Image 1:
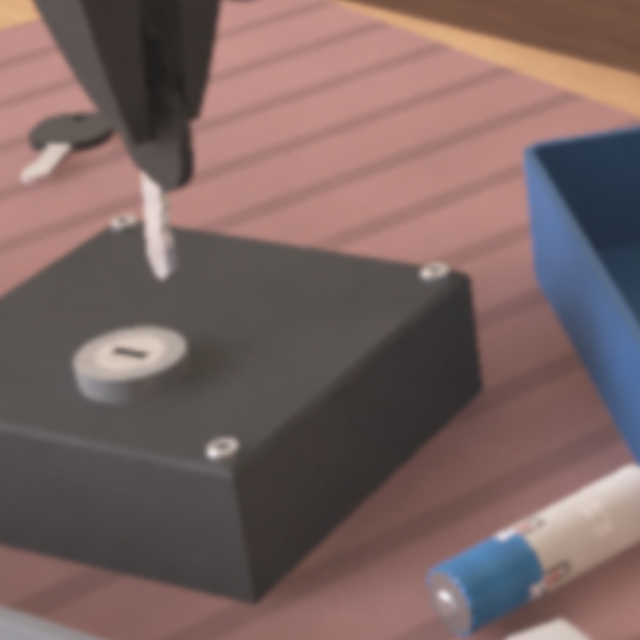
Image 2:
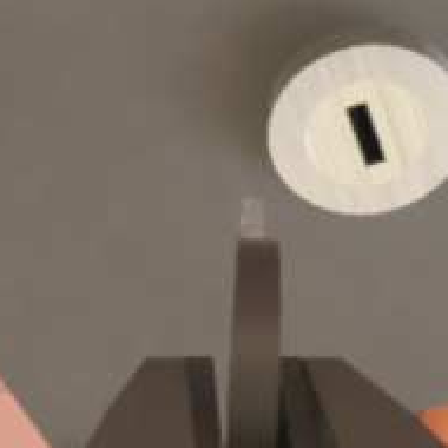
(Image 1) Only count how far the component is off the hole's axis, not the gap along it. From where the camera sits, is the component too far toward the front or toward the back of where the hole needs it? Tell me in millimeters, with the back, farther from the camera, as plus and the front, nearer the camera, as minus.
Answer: +9.4 mm
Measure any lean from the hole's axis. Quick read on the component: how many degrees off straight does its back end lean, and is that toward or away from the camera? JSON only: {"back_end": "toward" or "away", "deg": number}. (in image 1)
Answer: {"back_end": "toward", "deg": 11}
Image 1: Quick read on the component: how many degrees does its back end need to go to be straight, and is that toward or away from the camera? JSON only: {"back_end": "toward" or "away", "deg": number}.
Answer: {"back_end": "away", "deg": 11}
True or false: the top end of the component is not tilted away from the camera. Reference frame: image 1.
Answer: True
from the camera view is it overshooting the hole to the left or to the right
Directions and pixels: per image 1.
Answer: to the right
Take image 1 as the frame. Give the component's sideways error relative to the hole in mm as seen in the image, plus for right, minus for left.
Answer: +9.6 mm
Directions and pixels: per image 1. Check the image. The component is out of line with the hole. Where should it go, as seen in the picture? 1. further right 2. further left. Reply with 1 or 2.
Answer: 2
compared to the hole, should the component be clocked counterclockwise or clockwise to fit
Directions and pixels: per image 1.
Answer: counterclockwise
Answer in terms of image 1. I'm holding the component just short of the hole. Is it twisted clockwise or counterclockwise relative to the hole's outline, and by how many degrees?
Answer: Clockwise, 24 degrees.
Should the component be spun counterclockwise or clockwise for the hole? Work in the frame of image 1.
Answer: Counterclockwise
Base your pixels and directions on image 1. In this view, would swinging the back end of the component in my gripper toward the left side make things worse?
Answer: No
